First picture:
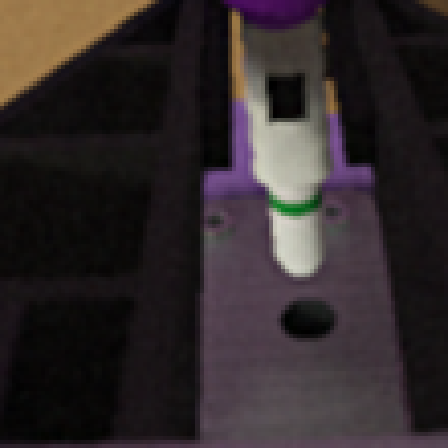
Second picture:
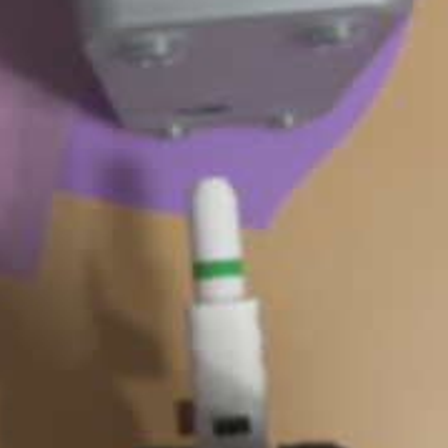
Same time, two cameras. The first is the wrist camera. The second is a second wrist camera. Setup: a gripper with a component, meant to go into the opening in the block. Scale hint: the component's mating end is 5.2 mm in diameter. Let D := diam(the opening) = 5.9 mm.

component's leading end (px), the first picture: (302, 263)
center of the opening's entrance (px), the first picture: (308, 319)
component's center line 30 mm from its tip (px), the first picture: (280, 14)
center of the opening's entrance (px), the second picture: (201, 110)
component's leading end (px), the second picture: (209, 180)
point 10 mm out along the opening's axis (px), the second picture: (210, 206)
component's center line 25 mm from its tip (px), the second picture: (230, 420)
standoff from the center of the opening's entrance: 7.3 mm
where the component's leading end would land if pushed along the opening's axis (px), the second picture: (202, 110)
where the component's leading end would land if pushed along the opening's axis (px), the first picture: (307, 318)
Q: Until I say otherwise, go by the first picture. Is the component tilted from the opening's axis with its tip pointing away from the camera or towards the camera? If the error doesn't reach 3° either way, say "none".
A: none
